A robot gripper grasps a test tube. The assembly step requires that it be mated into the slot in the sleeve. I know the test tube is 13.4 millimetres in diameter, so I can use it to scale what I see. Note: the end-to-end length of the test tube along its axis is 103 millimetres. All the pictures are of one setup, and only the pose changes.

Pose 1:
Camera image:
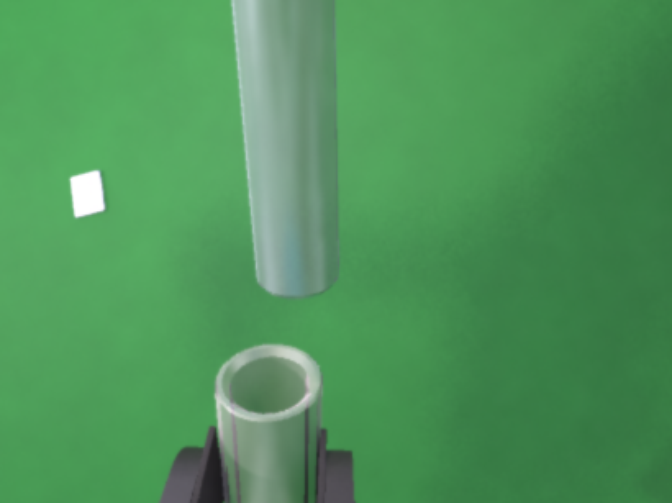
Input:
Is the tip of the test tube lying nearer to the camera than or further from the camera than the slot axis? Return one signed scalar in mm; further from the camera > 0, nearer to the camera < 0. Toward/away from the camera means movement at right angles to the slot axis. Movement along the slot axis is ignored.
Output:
-3.7
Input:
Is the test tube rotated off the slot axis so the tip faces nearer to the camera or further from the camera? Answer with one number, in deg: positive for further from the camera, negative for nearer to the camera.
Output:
-0.6
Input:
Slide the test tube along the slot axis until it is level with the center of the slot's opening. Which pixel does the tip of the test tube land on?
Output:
(298, 391)

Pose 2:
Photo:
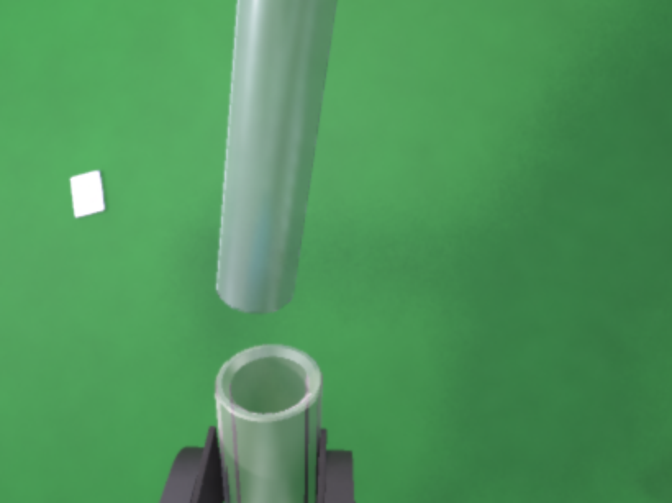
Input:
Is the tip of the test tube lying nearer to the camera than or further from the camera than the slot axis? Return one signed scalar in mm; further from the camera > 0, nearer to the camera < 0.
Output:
1.0
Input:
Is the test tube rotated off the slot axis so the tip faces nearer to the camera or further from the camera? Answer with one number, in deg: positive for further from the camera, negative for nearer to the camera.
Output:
1.4
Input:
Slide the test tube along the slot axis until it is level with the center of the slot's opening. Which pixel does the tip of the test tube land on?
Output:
(258, 375)

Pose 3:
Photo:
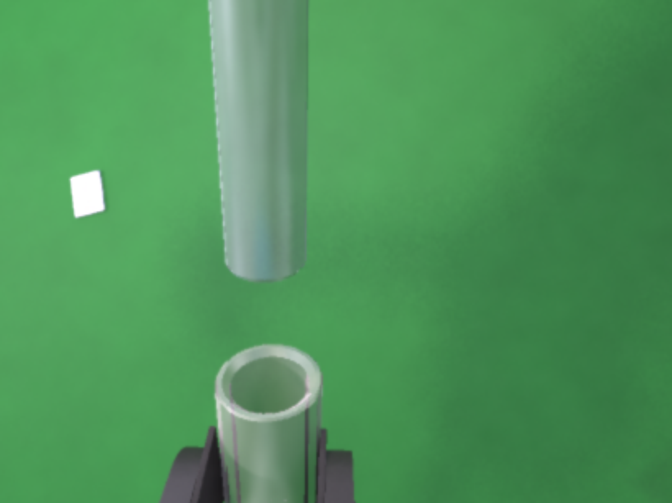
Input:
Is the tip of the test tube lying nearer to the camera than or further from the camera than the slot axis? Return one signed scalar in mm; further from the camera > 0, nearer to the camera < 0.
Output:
0.0
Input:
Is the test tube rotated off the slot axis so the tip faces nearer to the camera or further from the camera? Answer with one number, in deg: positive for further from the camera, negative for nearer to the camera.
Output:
0.0
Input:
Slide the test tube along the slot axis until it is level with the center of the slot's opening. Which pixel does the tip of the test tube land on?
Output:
(269, 378)

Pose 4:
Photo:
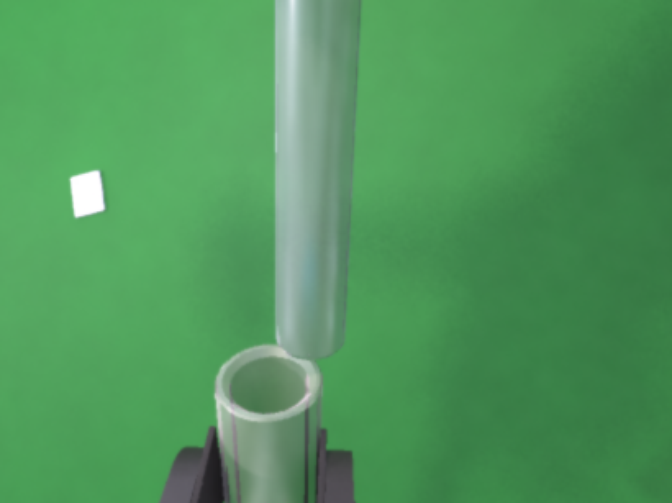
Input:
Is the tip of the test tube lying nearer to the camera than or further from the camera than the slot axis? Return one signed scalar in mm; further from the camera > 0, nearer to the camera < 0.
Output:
5.6
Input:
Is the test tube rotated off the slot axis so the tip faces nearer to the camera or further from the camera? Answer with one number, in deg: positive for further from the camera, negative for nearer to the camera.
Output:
-4.3
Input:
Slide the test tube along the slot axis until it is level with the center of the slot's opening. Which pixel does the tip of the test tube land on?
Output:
(310, 356)

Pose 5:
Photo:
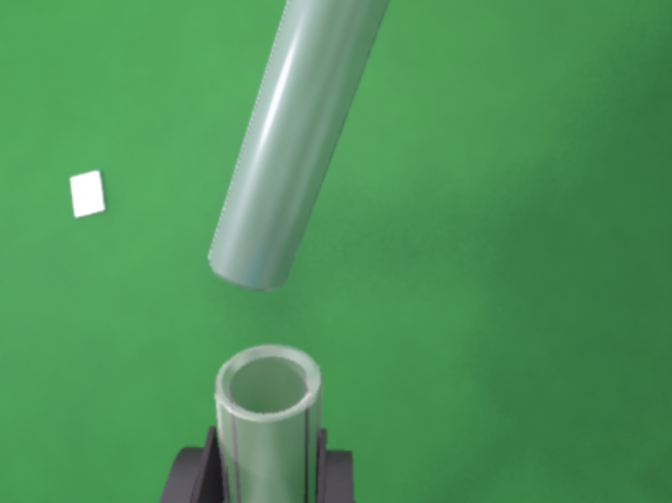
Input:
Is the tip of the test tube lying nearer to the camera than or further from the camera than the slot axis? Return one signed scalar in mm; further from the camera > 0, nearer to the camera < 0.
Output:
-1.5
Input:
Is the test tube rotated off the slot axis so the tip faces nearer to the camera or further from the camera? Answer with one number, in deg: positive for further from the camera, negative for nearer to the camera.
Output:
-2.5
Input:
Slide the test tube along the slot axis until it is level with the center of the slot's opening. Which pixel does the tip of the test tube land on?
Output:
(252, 385)

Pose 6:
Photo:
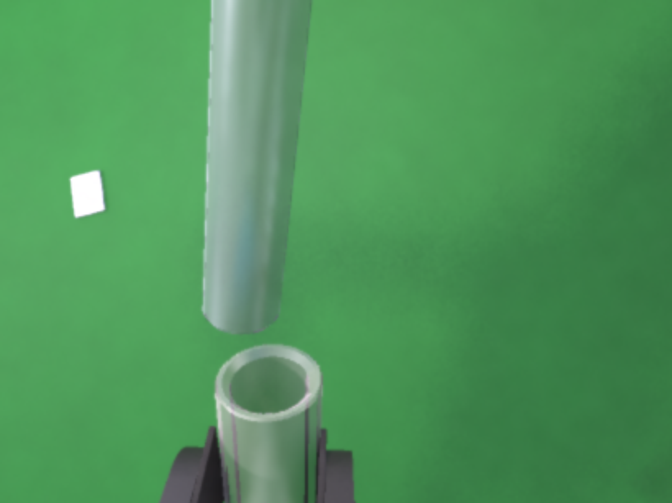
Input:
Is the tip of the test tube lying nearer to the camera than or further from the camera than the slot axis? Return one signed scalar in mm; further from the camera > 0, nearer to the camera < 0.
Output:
1.1
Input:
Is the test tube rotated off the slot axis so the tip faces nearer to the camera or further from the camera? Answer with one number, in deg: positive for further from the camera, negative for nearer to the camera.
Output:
1.2
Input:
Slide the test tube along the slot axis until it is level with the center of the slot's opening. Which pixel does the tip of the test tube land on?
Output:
(245, 376)

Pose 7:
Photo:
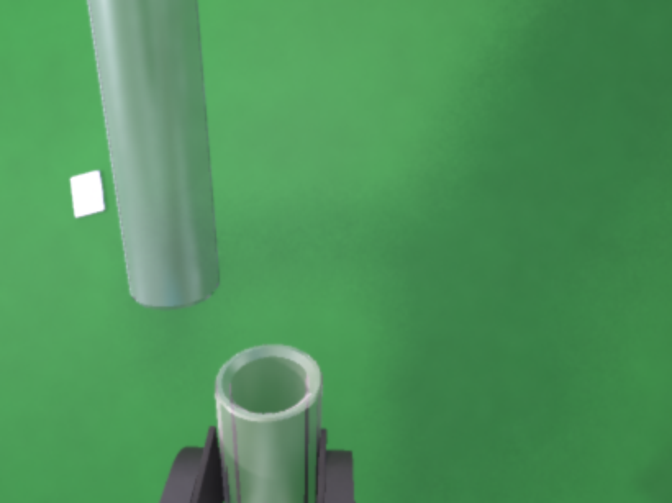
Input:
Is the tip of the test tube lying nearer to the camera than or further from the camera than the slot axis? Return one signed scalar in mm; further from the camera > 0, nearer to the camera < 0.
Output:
-3.5
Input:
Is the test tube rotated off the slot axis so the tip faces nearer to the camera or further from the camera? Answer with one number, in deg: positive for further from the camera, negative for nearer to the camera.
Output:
-4.7
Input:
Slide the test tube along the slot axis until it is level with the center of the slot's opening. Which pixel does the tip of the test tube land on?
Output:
(189, 403)

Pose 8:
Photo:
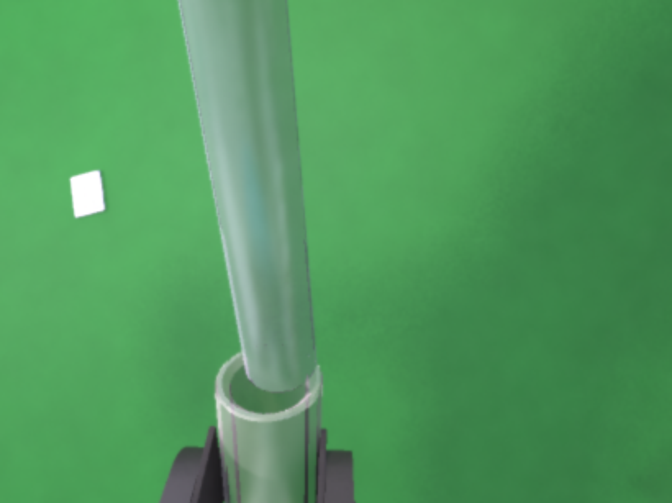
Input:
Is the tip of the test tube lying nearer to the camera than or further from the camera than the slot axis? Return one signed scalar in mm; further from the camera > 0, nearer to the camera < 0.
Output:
1.0
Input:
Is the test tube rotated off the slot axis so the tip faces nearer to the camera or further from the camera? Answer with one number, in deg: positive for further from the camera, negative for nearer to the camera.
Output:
5.6
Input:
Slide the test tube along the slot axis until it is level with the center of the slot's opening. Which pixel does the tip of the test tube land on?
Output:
(282, 373)
